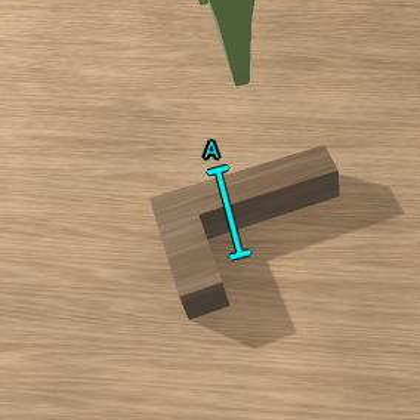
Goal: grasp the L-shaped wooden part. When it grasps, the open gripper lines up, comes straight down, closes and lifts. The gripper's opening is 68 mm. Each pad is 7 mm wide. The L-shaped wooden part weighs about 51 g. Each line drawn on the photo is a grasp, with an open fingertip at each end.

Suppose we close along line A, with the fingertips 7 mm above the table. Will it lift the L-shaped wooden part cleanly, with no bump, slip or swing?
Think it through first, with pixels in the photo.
Open fingertips: (217, 170) and (240, 254)
Way in: clear.
The fingers overlap it by 17 mm from their tips.
Width at the pads: 23 mm
Once gripped, the pads press on it about 5° from head-on.
Weight: about 51 g
Center of mass: (232, 217), 11 mm horizontally from the middle of where it's gripped
The pads can hold that.
Answer: Yes
